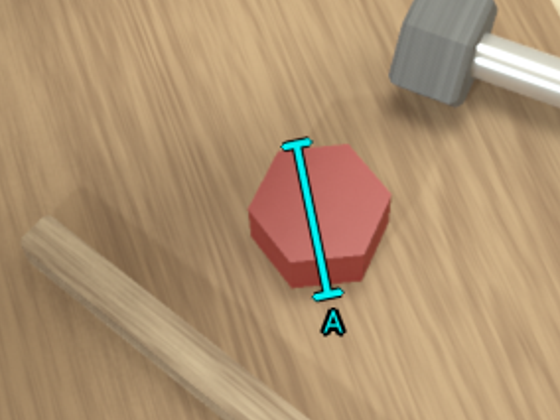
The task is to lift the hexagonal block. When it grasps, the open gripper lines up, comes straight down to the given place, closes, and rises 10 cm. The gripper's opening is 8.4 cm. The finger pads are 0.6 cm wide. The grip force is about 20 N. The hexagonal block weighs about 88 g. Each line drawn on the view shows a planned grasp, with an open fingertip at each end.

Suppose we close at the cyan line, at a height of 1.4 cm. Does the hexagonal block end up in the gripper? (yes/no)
yes
